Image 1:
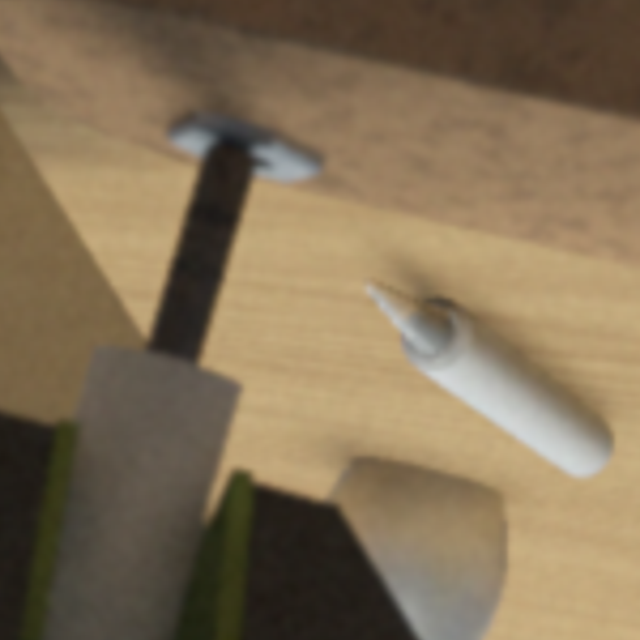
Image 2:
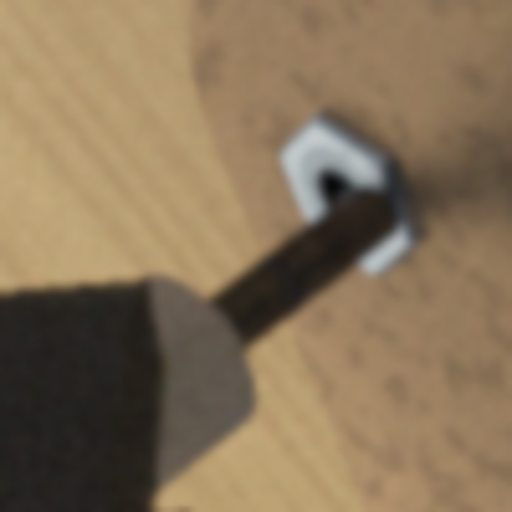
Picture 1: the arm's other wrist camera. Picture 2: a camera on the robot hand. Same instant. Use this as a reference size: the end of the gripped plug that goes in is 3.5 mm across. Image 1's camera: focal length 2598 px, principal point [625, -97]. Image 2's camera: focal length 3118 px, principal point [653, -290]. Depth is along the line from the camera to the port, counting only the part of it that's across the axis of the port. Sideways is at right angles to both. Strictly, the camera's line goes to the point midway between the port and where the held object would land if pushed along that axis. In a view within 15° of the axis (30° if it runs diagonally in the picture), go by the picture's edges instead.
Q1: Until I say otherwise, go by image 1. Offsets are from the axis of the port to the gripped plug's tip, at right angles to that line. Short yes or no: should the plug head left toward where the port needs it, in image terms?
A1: No
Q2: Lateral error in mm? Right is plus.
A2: -1 mm
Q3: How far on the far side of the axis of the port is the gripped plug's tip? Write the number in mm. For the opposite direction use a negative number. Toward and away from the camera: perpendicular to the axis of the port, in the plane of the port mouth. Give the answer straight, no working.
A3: -3
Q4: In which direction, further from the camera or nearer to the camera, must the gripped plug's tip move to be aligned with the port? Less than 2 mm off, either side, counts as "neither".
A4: Further
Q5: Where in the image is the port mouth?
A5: [242, 157]
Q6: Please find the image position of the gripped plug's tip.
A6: [234, 146]
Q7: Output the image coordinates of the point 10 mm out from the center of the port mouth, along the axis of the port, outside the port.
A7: [197, 311]
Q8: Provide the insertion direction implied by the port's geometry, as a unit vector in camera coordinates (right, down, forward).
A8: [0.23, -0.91, 0.33]
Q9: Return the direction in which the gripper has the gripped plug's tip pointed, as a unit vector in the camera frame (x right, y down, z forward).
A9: [0.23, -0.91, 0.33]
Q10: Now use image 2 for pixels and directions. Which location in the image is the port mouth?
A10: [343, 199]
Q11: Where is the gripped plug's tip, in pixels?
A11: [382, 206]
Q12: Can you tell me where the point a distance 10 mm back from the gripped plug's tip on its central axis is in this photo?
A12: [249, 307]
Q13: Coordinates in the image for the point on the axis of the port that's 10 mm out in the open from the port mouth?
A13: [211, 299]
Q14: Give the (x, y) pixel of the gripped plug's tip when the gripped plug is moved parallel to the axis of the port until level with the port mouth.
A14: [384, 204]
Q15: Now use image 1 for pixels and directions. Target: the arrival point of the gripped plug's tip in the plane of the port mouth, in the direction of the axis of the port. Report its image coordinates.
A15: [234, 143]
